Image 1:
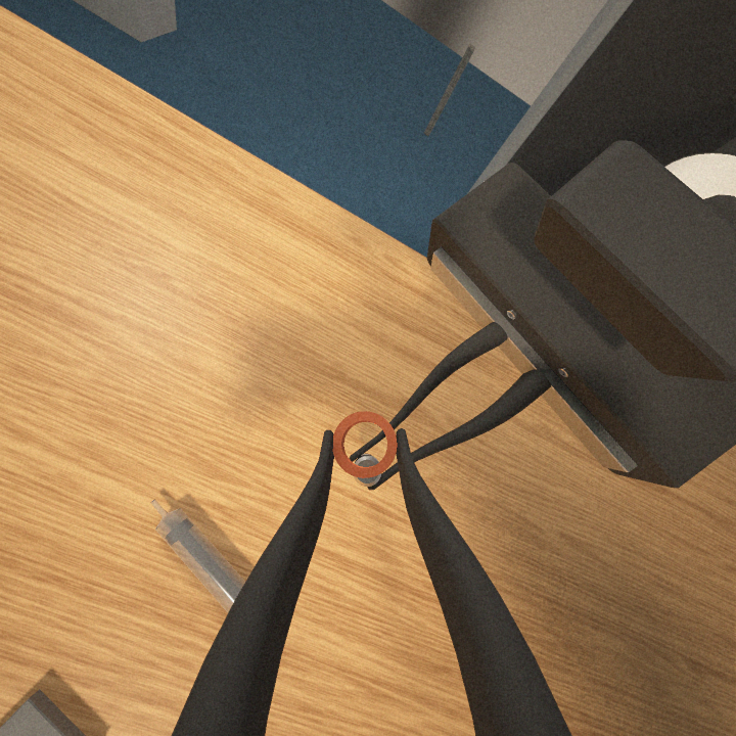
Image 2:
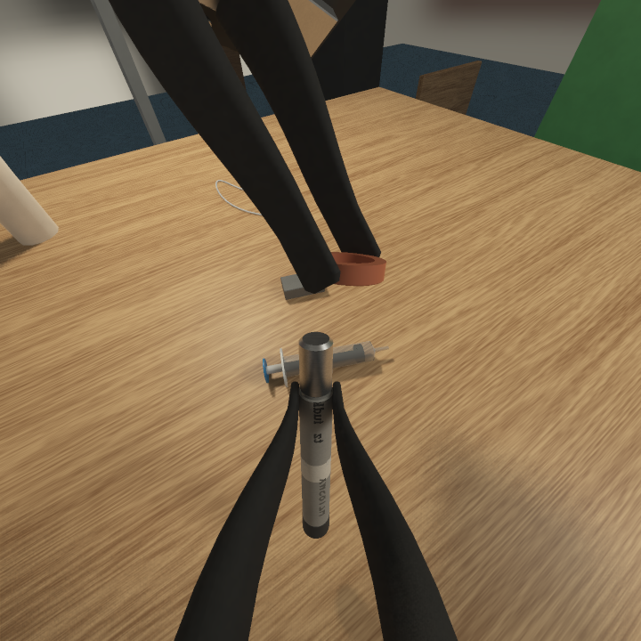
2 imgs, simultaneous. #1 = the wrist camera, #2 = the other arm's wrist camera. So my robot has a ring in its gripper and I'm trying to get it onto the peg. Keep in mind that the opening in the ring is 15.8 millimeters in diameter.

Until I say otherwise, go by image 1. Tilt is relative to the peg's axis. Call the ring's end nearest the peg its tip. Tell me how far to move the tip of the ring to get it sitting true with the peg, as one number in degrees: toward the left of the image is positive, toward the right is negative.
6°
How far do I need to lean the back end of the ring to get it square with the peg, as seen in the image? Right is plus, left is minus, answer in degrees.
6°
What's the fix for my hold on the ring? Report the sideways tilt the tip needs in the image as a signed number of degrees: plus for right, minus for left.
-6°
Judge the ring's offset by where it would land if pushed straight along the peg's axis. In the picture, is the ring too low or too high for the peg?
It's too high in the picture.
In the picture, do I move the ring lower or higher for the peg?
Move it lower in the picture.
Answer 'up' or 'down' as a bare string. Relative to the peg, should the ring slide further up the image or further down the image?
down
